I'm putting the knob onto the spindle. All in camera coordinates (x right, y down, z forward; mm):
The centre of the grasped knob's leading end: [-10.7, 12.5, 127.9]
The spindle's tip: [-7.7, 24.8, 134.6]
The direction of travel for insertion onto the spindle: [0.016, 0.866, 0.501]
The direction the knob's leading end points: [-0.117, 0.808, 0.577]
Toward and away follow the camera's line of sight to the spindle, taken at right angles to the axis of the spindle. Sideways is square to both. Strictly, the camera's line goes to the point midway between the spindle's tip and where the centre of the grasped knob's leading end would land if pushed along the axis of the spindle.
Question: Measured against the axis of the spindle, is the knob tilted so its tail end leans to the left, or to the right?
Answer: right

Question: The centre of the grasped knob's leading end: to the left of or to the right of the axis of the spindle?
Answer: left

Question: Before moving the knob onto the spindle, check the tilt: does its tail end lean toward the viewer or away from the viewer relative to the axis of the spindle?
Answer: toward

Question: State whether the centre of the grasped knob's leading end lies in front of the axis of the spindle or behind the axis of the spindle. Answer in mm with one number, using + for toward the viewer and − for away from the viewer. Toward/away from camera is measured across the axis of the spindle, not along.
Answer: -1
